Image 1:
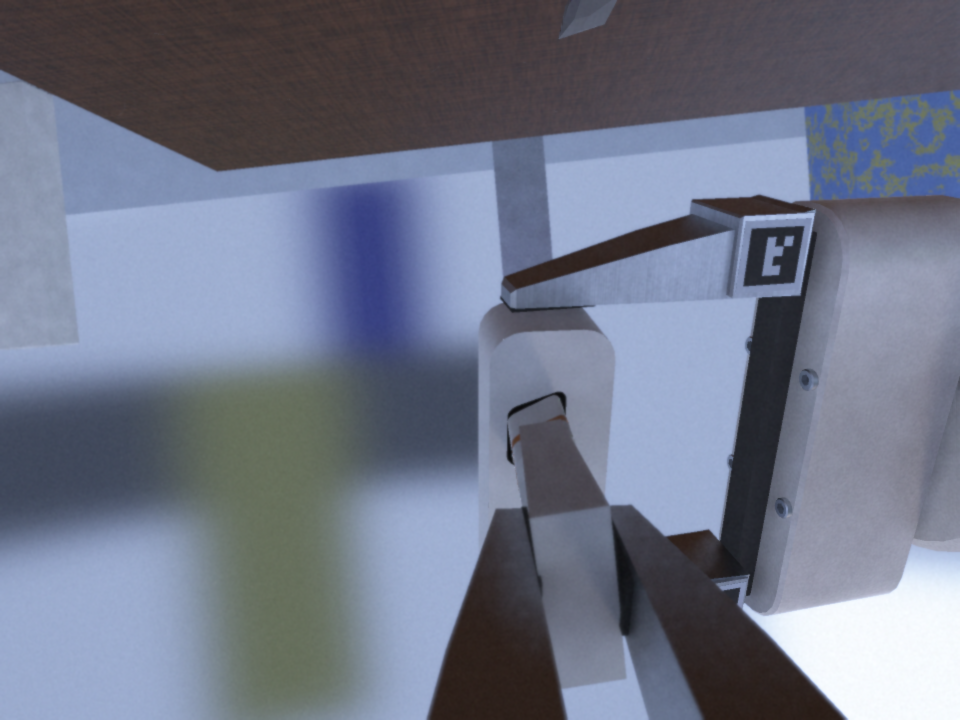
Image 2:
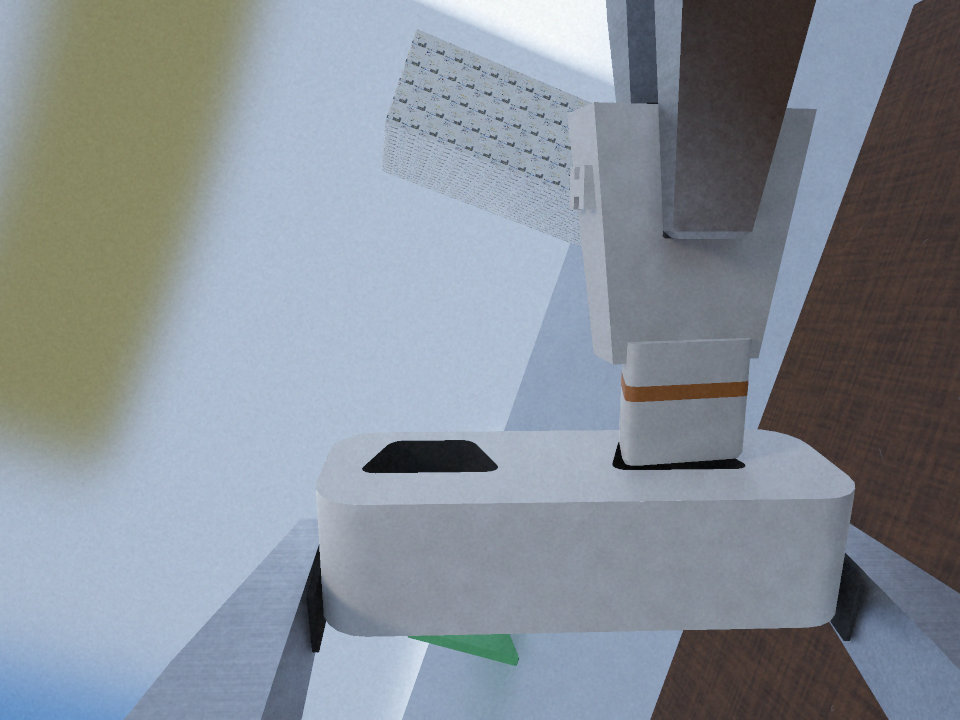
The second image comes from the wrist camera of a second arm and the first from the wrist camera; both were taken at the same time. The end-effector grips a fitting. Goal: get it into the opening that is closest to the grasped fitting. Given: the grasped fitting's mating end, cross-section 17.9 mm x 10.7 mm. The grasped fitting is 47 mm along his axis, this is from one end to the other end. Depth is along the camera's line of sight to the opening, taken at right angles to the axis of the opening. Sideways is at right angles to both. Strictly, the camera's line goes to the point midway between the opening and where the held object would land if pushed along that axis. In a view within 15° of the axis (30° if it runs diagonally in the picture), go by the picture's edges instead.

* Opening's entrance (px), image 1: (536, 435)
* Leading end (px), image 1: (536, 437)
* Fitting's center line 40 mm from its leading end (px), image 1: (572, 569)
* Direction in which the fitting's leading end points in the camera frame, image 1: [-0.05, -0.38, 0.92]
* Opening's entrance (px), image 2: (669, 452)
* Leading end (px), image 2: (669, 450)
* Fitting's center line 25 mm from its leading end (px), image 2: (679, 278)
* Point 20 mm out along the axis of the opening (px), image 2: (680, 319)
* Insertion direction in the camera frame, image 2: [0.00, 0.96, 0.27]
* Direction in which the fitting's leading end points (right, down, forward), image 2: [0.00, 0.98, 0.21]
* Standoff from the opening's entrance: 0.5 mm
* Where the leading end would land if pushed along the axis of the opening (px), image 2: (669, 453)
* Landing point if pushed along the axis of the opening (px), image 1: (536, 435)
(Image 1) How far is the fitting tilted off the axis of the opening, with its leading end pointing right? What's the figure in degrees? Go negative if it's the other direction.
3
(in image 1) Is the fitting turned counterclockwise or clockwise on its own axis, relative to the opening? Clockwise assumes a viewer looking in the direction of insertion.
Counterclockwise
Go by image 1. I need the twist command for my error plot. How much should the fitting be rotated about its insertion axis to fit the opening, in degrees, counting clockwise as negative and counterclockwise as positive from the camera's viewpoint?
-9°
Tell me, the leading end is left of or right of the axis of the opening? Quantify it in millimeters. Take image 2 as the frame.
Left, 0.1 mm
